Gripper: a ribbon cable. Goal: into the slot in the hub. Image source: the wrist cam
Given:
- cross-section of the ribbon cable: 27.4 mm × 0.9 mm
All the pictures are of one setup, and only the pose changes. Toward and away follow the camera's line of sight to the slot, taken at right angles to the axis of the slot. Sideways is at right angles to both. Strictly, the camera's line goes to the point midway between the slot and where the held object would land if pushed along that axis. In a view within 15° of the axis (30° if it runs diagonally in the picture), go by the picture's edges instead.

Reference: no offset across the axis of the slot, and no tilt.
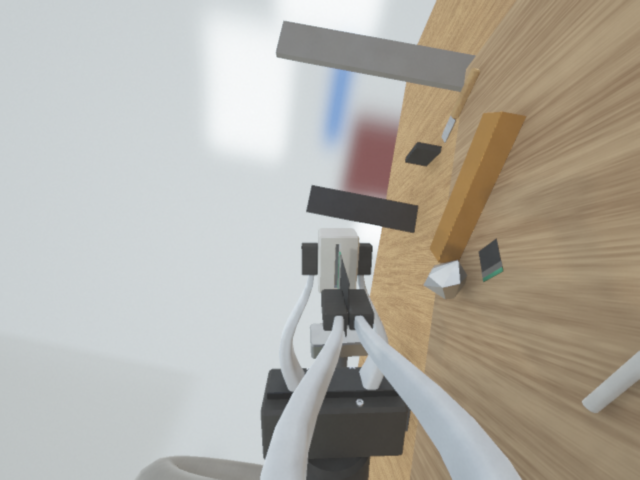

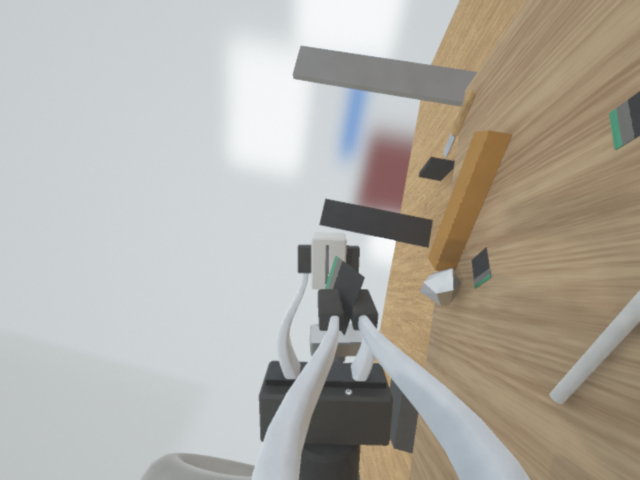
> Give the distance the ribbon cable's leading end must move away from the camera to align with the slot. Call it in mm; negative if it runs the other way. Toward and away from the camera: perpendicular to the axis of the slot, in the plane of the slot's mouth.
+4.8
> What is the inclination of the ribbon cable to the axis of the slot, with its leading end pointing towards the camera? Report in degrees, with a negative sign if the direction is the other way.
-3.8
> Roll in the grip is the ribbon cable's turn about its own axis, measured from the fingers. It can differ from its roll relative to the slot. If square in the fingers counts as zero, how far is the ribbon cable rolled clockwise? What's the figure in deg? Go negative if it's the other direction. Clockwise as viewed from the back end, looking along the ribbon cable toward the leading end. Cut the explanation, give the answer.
+17.9
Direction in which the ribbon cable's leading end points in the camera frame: [-0.29, -0.20, 0.94]

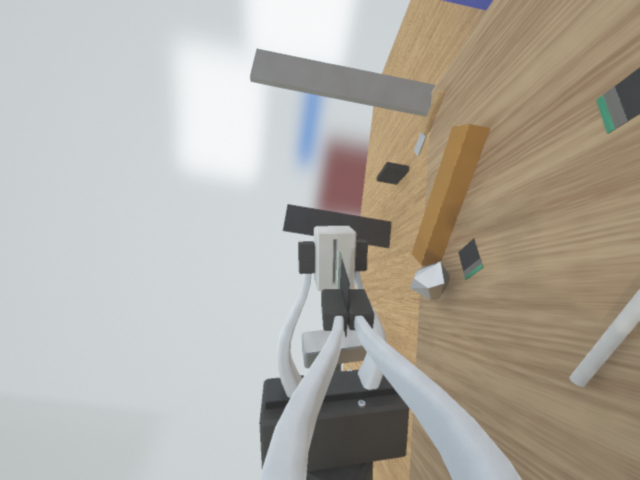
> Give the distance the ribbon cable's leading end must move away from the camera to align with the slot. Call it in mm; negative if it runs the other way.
-1.8
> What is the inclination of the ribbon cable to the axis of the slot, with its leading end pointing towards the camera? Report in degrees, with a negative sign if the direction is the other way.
+1.2
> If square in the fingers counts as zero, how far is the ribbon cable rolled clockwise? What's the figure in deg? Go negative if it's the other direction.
0.0
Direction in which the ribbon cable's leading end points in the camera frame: [-0.04, -0.34, 0.94]

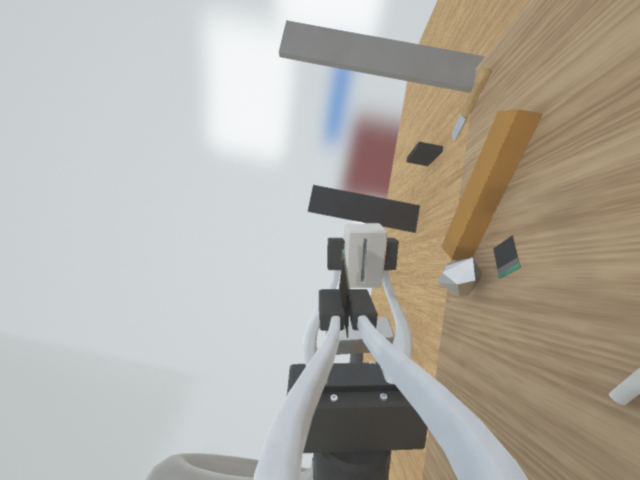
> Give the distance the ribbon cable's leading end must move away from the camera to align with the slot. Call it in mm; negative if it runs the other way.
+4.7
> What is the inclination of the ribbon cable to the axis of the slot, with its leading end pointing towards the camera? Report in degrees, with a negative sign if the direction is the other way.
+2.9
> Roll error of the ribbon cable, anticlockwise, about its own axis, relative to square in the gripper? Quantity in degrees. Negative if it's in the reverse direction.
+11.0
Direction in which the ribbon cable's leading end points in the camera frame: [0.13, -0.45, 0.89]
